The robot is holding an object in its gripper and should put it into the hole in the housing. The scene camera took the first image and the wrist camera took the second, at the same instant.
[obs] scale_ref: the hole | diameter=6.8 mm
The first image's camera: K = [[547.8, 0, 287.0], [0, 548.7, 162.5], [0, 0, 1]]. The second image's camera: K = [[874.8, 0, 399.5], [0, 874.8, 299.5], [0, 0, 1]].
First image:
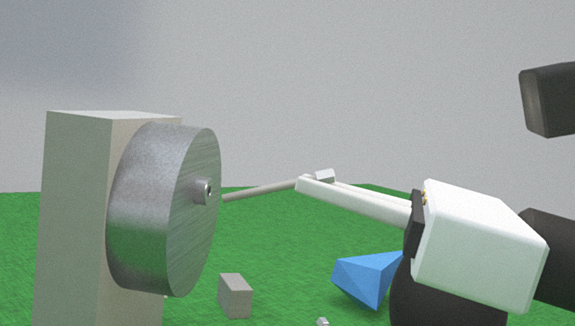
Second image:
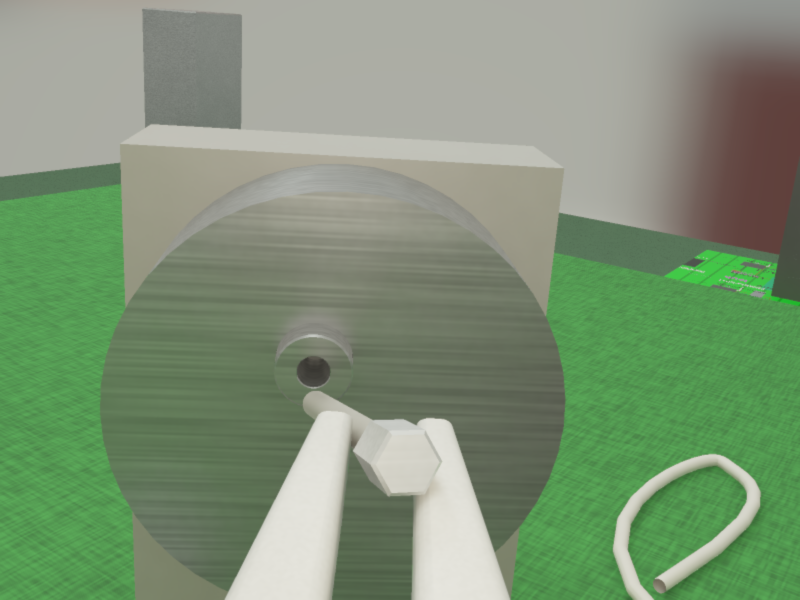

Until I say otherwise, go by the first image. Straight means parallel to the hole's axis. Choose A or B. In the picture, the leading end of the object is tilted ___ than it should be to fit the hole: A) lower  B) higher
A

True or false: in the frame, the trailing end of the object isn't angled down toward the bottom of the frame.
True

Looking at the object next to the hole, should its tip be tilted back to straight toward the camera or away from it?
Its tip should be tilted back away from the camera.

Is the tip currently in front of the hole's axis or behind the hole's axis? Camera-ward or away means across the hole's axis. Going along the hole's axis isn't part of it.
Behind

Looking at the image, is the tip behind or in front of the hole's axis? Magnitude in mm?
Behind, 1.3 mm
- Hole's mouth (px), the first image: x=209, y=191
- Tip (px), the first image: x=222, y=198
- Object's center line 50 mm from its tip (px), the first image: x=306, y=180
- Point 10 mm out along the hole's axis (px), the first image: x=225, y=194
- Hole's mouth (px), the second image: x=313, y=372
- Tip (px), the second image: x=315, y=403
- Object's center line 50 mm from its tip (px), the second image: x=376, y=443
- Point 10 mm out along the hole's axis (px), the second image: x=312, y=392
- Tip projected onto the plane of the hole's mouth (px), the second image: x=316, y=386
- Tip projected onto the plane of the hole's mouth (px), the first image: x=208, y=196

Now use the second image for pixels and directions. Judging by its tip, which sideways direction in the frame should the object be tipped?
Right
